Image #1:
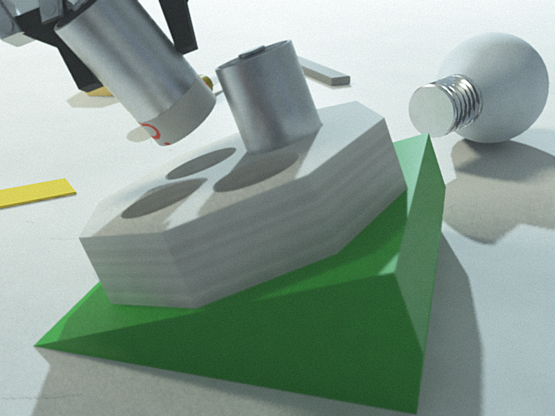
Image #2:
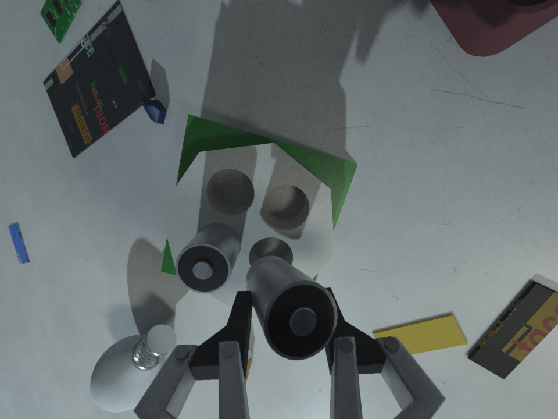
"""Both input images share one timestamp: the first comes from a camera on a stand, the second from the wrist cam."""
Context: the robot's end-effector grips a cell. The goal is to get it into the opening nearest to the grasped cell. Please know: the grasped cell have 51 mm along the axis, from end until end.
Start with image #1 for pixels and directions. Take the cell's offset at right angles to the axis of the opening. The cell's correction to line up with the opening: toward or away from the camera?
Toward
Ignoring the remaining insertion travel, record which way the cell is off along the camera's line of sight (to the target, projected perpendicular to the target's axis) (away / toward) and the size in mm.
Away, 5 mm
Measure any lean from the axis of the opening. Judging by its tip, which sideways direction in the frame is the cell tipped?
Right
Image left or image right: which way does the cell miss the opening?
Image right
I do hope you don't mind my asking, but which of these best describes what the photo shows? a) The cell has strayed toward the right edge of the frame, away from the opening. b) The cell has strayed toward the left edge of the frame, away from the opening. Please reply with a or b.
a
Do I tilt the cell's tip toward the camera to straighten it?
Yes.
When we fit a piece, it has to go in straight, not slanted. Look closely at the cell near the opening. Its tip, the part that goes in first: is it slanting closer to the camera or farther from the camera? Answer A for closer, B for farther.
B
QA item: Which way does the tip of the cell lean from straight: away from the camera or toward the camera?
The tip leans 13° away from the camera.
